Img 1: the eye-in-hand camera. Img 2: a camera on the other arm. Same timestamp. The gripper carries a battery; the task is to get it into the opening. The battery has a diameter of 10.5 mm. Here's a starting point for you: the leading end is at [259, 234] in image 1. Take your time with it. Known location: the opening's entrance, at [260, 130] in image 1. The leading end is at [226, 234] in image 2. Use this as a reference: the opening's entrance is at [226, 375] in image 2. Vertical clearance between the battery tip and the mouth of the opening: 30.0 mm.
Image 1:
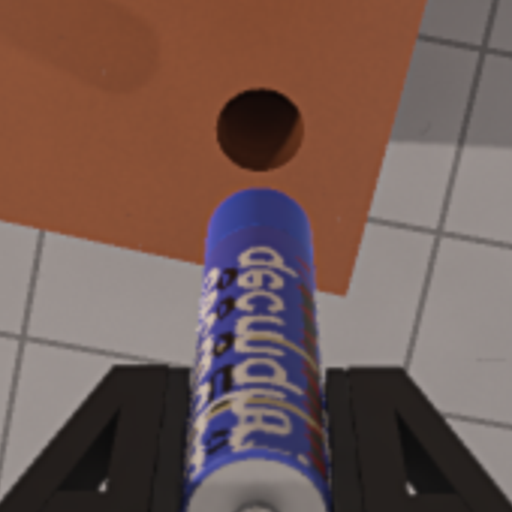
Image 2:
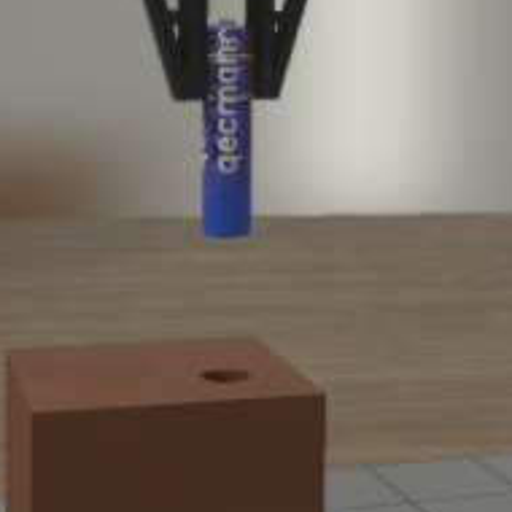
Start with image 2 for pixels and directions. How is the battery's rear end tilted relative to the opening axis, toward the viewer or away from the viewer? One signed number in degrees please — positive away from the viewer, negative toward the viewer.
0
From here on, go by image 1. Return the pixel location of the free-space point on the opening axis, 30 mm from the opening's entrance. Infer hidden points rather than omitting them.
[259, 236]
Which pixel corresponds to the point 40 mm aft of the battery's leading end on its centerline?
[257, 484]
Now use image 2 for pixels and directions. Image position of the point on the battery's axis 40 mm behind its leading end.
[227, 45]
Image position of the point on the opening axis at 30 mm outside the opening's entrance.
[226, 235]
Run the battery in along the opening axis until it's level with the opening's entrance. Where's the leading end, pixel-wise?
[226, 375]
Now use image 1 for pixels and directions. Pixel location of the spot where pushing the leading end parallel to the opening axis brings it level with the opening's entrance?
[260, 128]
